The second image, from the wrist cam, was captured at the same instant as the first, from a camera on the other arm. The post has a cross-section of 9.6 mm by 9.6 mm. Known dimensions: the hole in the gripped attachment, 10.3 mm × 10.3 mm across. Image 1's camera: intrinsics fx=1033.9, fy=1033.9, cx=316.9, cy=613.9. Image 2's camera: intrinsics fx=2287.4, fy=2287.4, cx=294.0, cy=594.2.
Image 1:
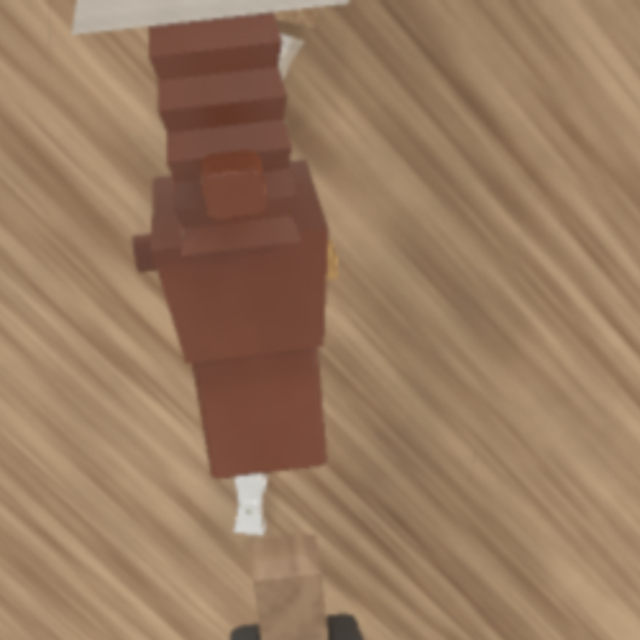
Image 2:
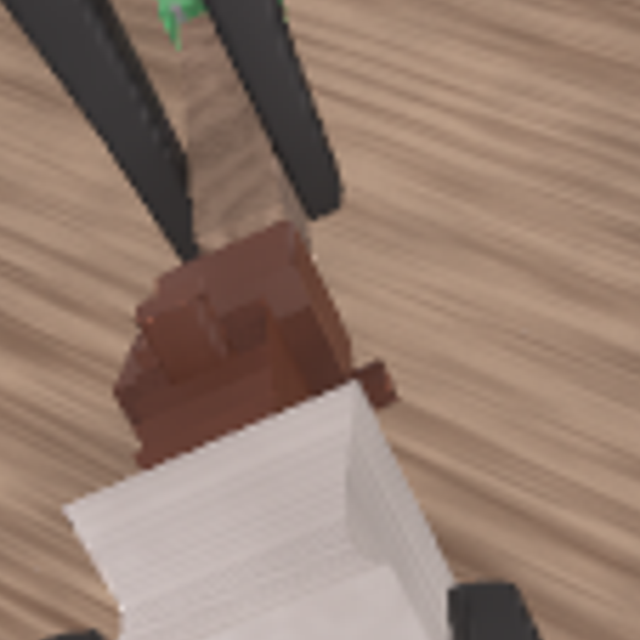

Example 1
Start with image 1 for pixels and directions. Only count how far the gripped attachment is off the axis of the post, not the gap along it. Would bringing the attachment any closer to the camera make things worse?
Yes
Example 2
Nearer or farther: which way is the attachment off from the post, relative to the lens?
Nearer
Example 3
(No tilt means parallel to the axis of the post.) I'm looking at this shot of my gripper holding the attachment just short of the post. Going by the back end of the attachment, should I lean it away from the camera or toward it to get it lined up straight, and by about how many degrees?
Away from the camera, 3°
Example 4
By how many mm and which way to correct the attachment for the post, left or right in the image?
0.7 mm right
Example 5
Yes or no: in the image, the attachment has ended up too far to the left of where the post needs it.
Yes
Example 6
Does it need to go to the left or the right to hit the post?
right
